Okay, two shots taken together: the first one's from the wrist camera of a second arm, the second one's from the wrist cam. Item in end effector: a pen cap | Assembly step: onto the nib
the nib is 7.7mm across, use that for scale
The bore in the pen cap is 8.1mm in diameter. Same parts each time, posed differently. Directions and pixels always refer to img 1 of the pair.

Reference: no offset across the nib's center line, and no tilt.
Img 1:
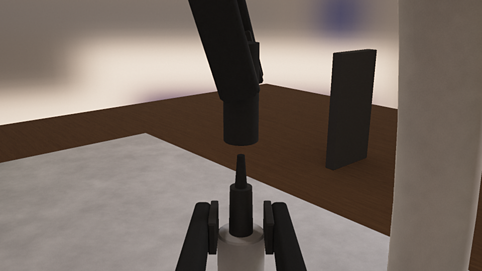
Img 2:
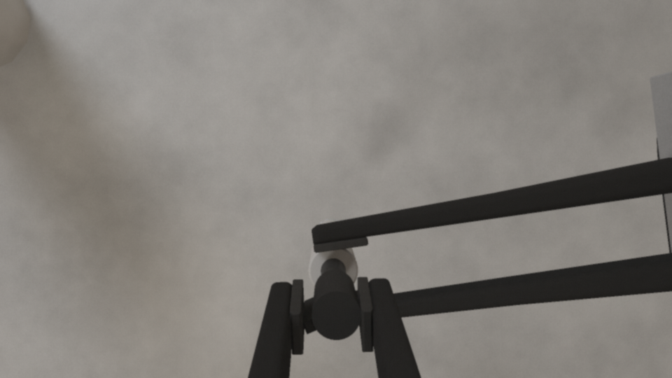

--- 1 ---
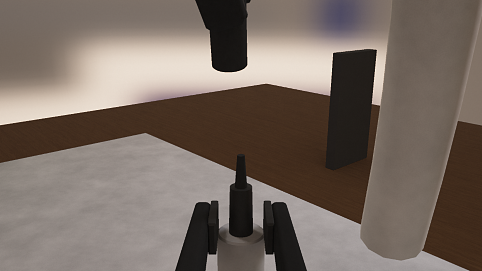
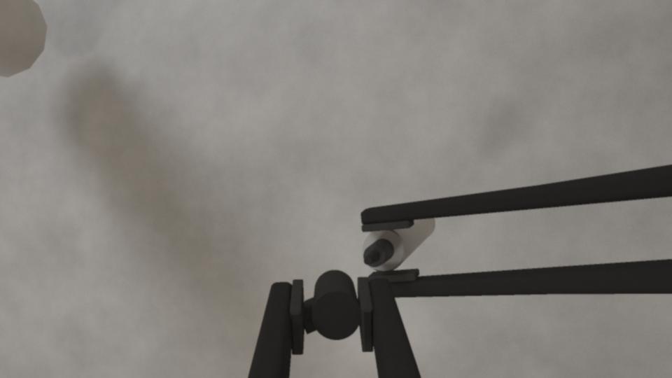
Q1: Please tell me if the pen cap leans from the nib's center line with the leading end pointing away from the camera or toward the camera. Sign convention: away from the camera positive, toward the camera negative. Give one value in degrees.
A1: 15
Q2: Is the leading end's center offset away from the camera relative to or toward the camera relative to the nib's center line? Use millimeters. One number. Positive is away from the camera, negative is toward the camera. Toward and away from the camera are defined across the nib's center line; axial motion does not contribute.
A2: 4
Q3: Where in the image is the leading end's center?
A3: (229, 65)

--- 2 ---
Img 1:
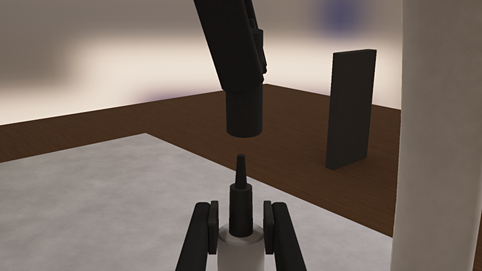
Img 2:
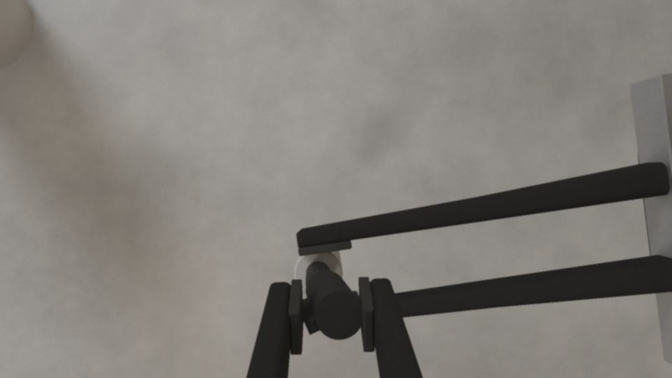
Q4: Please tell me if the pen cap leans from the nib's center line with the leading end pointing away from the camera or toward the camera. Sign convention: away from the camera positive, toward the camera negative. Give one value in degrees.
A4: 6
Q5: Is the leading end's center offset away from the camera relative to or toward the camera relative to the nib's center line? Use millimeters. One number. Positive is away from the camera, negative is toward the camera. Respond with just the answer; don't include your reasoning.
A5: -3
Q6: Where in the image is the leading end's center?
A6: (244, 131)

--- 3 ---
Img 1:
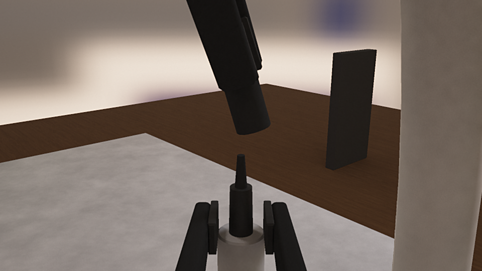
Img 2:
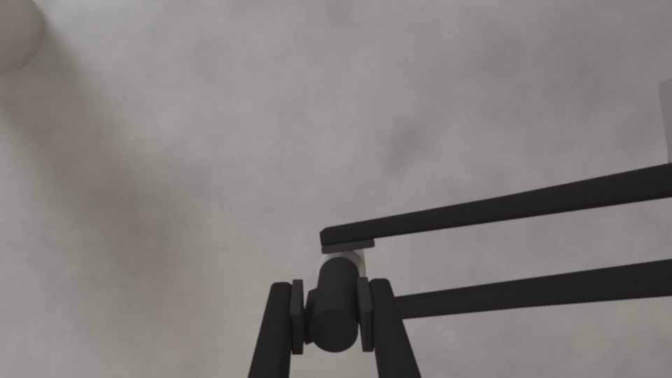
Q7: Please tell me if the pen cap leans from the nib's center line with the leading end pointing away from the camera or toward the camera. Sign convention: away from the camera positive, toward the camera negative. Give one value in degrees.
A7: -3
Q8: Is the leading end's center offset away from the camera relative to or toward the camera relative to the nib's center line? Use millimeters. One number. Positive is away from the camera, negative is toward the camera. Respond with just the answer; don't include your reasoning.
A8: -1
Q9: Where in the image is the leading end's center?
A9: (253, 129)

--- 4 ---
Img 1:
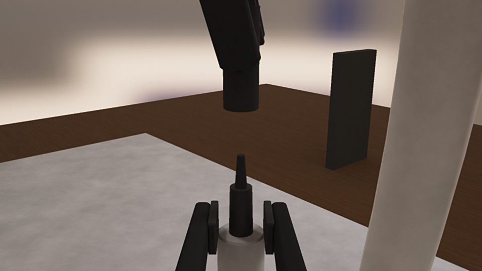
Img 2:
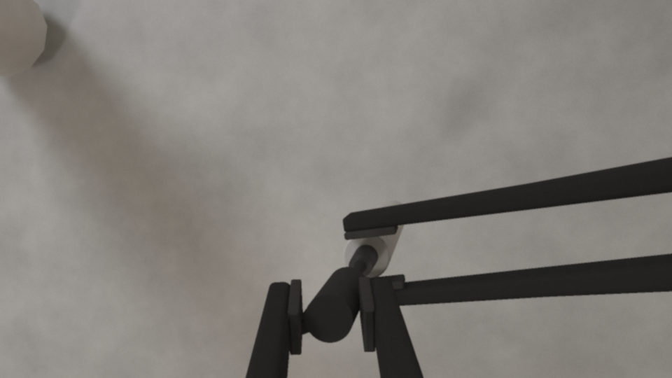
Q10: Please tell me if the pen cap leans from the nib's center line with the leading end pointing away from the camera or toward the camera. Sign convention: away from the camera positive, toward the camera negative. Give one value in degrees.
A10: 0
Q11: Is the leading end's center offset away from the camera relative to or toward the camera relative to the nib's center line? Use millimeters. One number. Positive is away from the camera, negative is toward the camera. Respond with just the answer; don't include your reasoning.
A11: 0
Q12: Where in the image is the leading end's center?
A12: (241, 108)

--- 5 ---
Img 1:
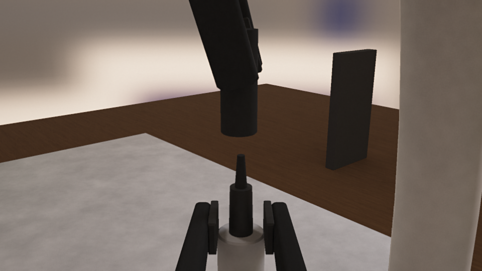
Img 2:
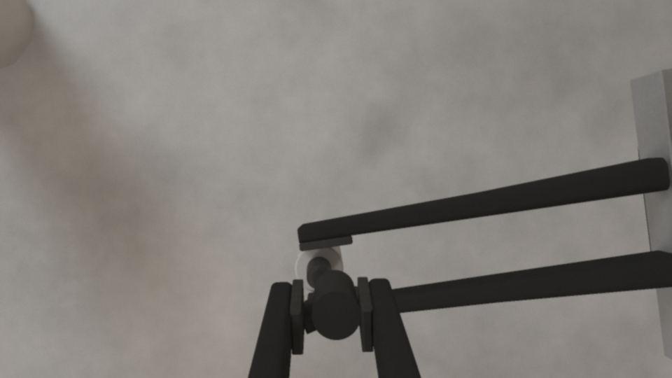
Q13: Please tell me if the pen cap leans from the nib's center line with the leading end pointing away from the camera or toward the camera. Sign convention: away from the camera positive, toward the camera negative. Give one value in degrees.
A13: 0
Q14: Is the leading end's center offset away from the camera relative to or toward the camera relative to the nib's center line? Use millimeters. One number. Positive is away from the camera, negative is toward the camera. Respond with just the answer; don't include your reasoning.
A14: -4
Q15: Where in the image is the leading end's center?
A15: (239, 132)
